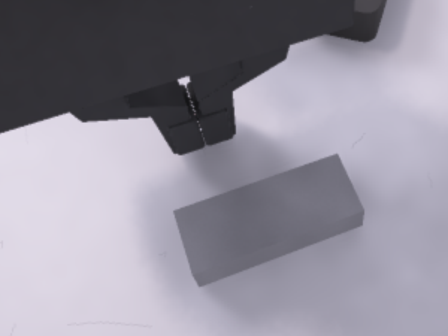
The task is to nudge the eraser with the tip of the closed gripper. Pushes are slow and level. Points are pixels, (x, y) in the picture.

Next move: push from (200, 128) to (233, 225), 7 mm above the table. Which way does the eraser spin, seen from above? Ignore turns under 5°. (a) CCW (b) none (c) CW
a

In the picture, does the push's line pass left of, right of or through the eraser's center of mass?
Left of it

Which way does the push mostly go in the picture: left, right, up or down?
down
